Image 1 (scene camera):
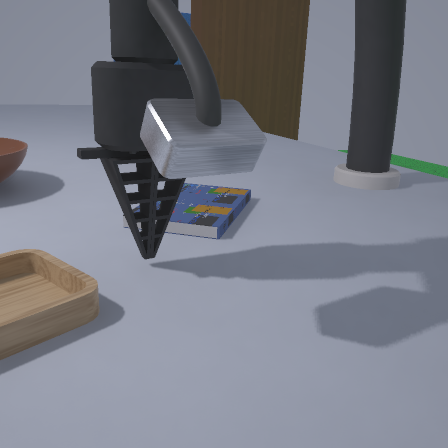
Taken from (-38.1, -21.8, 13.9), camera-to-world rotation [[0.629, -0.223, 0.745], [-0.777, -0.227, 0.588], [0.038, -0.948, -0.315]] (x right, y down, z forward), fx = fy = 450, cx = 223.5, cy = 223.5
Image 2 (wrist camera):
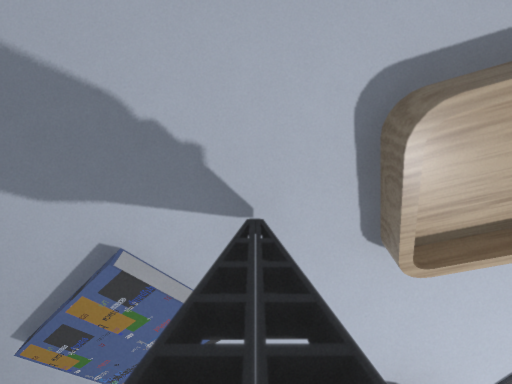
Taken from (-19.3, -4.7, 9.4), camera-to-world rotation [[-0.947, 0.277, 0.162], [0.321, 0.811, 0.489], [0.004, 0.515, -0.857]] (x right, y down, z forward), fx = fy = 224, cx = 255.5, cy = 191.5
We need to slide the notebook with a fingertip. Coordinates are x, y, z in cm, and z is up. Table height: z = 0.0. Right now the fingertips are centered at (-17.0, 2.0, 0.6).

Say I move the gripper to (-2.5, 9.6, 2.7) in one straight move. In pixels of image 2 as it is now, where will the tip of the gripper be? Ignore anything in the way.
(91, 377)

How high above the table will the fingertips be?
2.7 cm

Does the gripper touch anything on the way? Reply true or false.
false

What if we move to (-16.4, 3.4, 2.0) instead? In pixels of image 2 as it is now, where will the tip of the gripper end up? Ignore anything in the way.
(252, 266)

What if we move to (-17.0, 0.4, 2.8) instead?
(241, 229)

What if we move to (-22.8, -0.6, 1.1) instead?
(376, 144)

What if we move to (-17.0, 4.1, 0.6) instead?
(267, 253)
